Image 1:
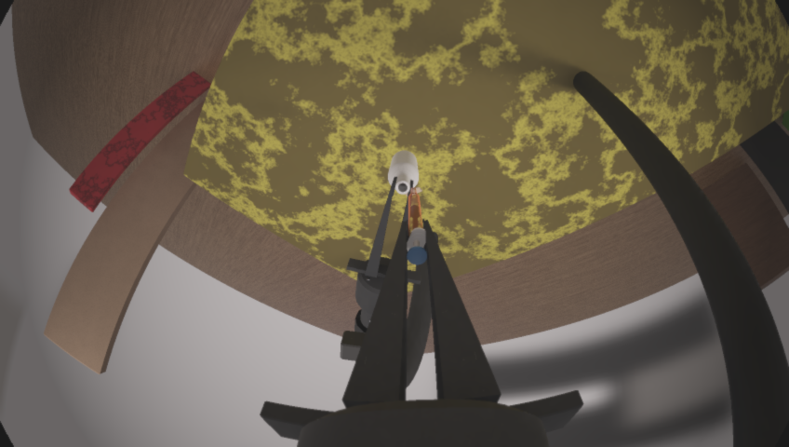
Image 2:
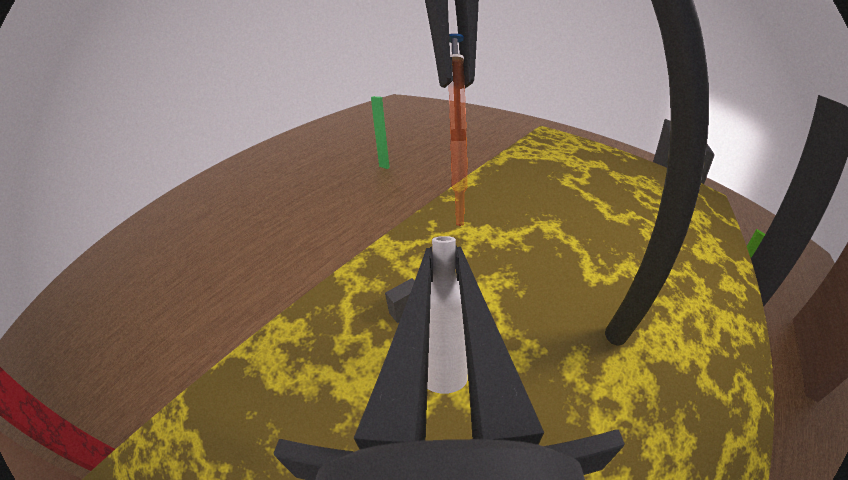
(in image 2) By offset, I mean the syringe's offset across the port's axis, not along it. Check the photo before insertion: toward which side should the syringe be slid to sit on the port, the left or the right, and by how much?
The left, 9.3 mm
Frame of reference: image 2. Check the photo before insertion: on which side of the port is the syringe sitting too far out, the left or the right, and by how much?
The right, 9.3 mm
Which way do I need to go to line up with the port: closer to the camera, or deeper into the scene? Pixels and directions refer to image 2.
Closer to the camera.
